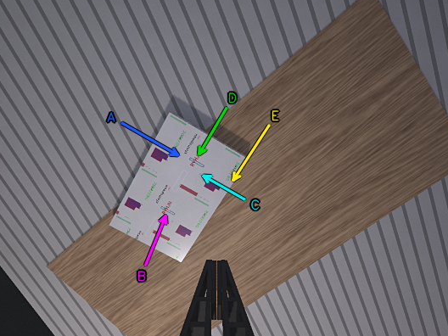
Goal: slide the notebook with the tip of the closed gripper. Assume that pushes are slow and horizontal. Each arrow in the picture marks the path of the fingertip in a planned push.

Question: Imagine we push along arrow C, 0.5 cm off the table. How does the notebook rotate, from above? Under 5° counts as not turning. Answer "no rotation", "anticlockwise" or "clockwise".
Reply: anticlockwise
